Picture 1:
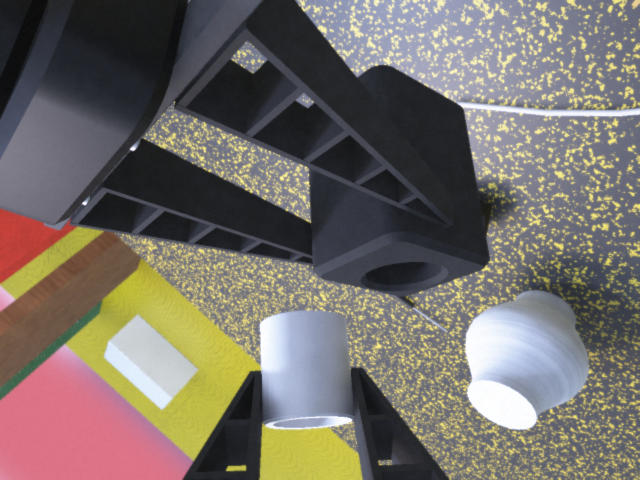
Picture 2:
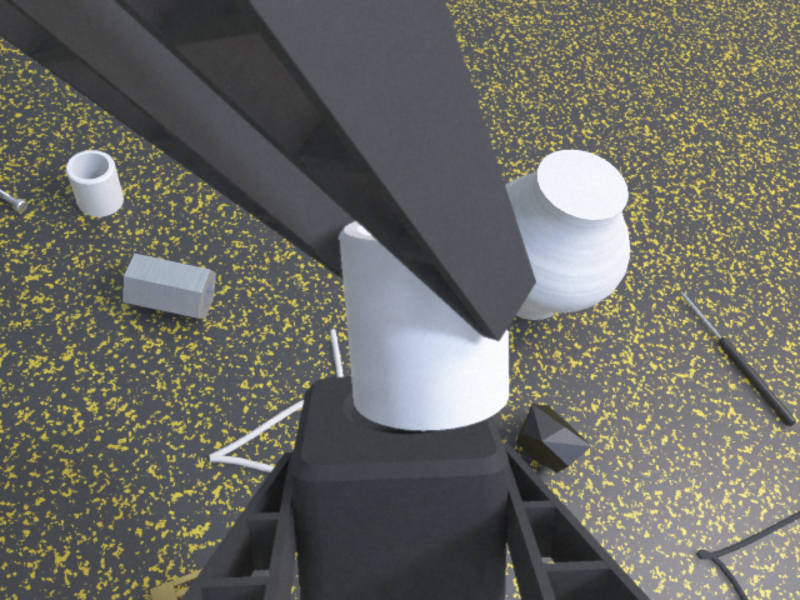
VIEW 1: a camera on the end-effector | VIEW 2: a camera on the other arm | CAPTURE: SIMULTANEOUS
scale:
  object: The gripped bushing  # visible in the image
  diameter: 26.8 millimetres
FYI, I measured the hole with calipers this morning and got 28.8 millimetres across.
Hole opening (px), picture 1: (404, 277)
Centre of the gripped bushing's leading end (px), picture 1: (303, 323)
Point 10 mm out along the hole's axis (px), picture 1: (406, 303)
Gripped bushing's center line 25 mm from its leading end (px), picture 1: (308, 405)
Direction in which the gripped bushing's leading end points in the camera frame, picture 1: [-0.06, -0.91, 0.41]
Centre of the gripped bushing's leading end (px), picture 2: (430, 394)
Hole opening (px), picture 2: (408, 403)
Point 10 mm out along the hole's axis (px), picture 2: (408, 365)
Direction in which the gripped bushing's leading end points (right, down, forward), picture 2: [0.06, 0.95, 0.30]
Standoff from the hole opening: 23.6 mm
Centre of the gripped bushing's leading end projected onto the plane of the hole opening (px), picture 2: (431, 512)
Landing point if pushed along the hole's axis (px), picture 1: (300, 253)
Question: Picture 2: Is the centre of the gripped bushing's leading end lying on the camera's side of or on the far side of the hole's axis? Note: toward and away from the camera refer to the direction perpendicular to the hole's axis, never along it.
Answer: Camera's side
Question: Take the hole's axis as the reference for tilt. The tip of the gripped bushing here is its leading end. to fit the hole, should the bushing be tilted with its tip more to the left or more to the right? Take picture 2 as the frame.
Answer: left
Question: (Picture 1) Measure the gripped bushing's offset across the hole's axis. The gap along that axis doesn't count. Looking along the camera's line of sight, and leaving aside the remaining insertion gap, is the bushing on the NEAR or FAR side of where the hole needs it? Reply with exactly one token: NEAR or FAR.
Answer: NEAR
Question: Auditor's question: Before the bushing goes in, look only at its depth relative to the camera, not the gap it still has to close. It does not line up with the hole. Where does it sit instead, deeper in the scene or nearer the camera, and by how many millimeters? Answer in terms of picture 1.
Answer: Nearer the camera, 32.0 mm
